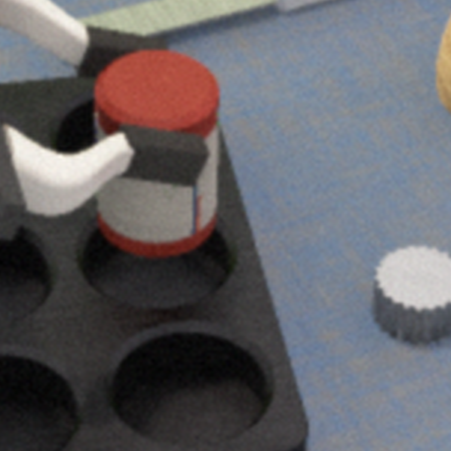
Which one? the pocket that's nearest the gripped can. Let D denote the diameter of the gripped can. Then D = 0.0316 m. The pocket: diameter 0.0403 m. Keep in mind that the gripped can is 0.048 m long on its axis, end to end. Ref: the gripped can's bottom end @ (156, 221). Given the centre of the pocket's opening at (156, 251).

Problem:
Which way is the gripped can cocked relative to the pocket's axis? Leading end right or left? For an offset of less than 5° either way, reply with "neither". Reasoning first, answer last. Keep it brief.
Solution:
Leading end at (156, 221)
30 mm back along its center line: (157, 136)
If it were straight, that would be at (157, 136)
The difference has a component of 0.0 px left
At about 3.86 px/mm, that's 0.0 / 3.86 = 0.0 mm
Its rear end leans asin(0.0 / 30) = 0° that way
Answer: neither

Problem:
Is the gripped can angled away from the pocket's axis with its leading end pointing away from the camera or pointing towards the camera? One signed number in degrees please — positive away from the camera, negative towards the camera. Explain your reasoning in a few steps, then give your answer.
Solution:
If it were straight, the gripped can would be seen about 47° from end-on
It's seen about 47° from end-on
Its rear end leans 47 - 47 = 0°
Answer: 0

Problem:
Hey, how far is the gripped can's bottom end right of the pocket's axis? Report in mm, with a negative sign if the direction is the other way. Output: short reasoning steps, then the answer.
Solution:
Leading end at (156, 221), pocket at (156, 251)
Gap along the axis ≈ 11.1 mm
Pushed straight in, it lands at (156, 251)
Its miss has a component of 0.0 px left
Scale that way ≈ 3.68 px/mm
Offset = 0.0 / 3.68 = 0.0 mm
Answer: 0.0

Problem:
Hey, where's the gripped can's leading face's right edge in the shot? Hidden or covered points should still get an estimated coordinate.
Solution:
(207, 221)

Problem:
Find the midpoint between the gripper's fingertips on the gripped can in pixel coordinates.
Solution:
(179, 111)

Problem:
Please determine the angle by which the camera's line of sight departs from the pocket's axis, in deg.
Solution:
46°

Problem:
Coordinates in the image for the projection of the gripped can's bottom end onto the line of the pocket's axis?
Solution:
(156, 221)
